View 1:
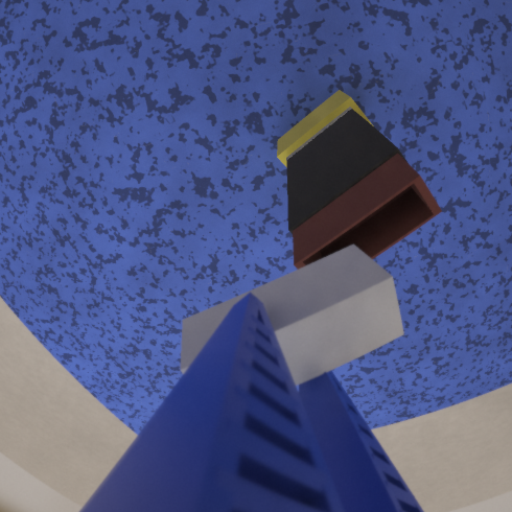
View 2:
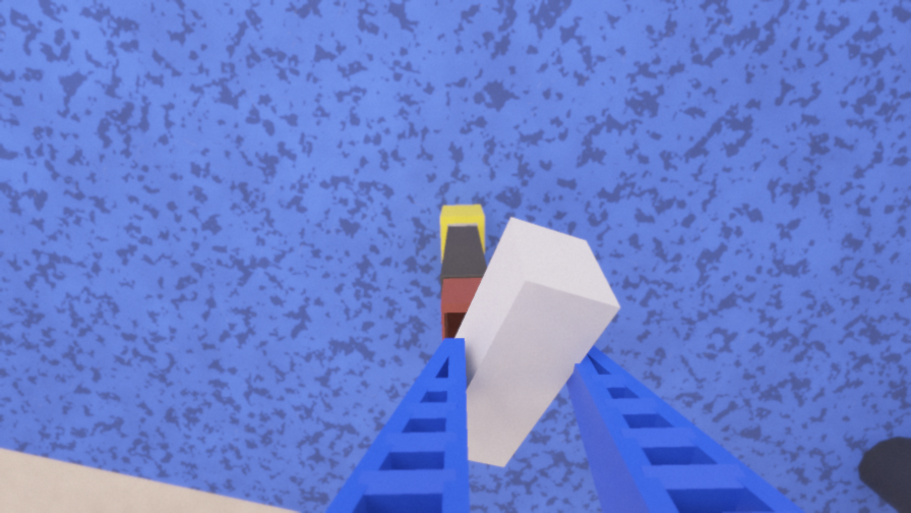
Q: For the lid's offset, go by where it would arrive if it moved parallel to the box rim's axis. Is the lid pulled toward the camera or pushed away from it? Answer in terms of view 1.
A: pushed

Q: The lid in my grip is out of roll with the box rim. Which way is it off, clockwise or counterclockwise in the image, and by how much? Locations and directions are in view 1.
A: Clockwise, by 21°.

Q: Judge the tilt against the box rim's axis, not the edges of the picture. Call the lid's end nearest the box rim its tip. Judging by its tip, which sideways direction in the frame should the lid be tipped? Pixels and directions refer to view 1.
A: Right

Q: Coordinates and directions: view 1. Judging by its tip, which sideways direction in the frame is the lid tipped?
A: Left

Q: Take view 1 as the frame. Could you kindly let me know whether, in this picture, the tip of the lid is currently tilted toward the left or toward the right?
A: The tip is tilted toward the left.

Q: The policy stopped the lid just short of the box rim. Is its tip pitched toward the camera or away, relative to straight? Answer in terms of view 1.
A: Its tip is pitched away from the camera.

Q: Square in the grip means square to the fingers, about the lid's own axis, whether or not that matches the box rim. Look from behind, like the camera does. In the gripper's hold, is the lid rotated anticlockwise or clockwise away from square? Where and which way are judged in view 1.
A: It's rotated clockwise by 20 degrees.

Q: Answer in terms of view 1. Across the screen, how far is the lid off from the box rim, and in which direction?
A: 31 mm to the left
